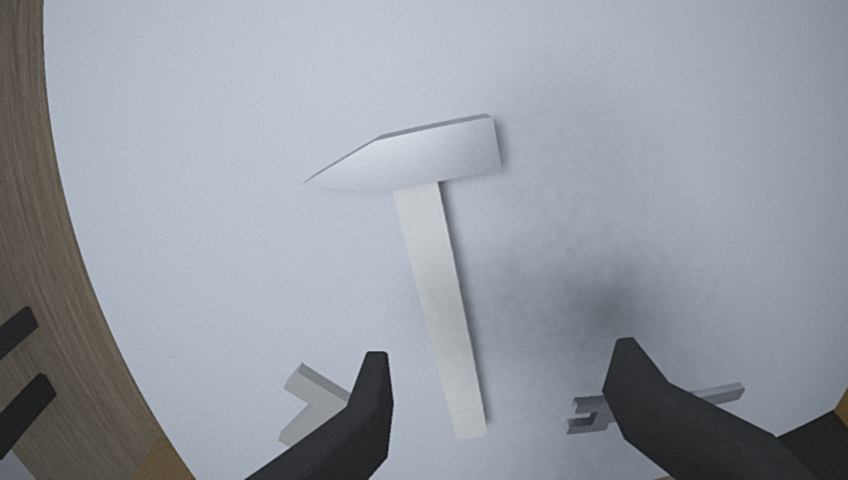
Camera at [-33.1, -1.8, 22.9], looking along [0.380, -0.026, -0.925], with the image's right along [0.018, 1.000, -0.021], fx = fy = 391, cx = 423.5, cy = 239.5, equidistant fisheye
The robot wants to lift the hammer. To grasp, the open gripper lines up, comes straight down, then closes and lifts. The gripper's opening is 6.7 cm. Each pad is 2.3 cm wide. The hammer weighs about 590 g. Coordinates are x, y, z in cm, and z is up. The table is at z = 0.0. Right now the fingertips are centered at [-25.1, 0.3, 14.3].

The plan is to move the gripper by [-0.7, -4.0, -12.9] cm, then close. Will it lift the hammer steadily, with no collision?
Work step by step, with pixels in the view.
Open fingertips: [344, 217] and [458, 213]
Their height above the table: 1.4 cm
Way in: clear.
The fingers overlap it by 0.7 cm from their tips.
Width at the pads: 2.5 cm
Once gripped, the pads press on it head-on.
Weight: about 590 g
Center of mass: [420, 178], 2.1 cm horizontally from the middle of where it's gripped
The pads can hold that.
Answer: Yes.

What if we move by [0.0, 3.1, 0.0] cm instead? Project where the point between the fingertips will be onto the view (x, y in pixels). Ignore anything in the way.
[600, 369]

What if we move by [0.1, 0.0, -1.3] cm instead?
[498, 353]

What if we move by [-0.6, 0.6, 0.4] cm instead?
[529, 369]

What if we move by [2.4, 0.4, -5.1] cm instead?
[492, 339]

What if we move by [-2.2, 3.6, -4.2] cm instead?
[583, 251]

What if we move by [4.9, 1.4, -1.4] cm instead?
[521, 439]

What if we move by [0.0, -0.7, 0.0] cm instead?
[480, 378]
